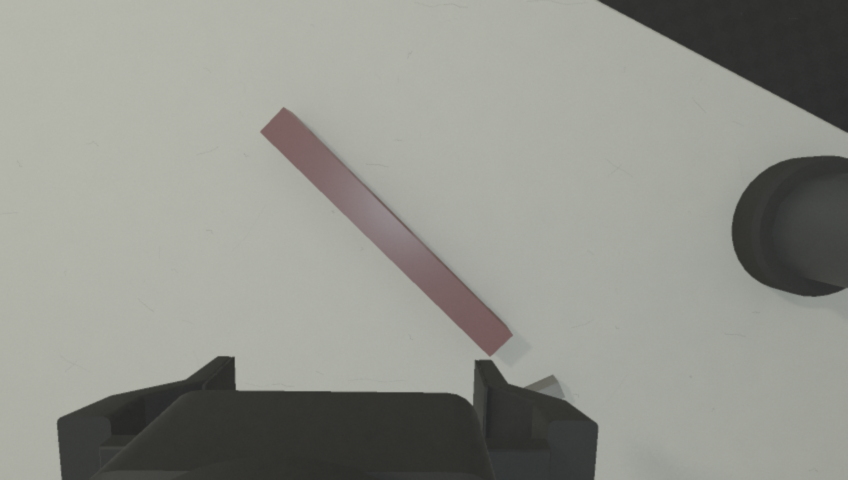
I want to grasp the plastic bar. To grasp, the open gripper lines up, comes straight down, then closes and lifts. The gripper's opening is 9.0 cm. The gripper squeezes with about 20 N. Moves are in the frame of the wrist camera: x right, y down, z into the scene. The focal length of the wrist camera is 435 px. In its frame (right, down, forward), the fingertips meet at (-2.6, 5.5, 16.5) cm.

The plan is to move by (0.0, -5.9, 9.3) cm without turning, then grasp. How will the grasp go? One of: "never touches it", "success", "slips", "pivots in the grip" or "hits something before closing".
never touches it

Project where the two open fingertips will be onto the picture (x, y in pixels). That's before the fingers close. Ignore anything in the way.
(304, 231) and (456, 235)
